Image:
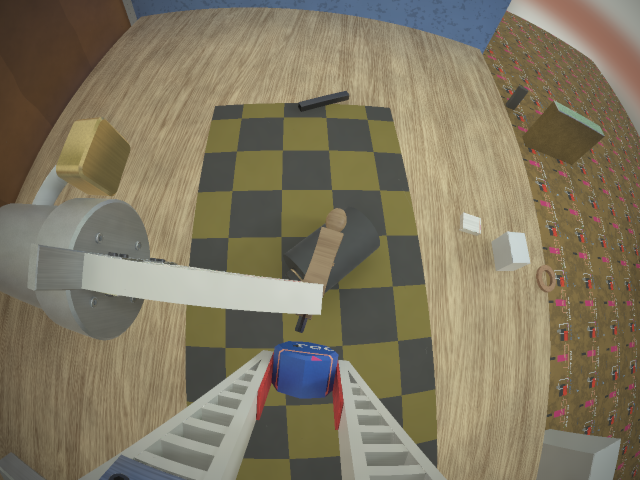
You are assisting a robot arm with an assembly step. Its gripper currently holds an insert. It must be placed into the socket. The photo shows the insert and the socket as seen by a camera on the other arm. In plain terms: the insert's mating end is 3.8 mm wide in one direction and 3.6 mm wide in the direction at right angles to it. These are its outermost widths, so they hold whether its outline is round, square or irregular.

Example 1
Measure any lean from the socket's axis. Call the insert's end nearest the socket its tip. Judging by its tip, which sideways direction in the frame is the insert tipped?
Left
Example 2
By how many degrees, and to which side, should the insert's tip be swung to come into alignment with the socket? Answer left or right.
12 degrees, right
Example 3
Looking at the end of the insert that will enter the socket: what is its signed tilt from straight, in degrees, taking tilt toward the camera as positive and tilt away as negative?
13°
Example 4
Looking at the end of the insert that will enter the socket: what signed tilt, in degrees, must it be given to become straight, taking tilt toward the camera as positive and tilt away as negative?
-13°
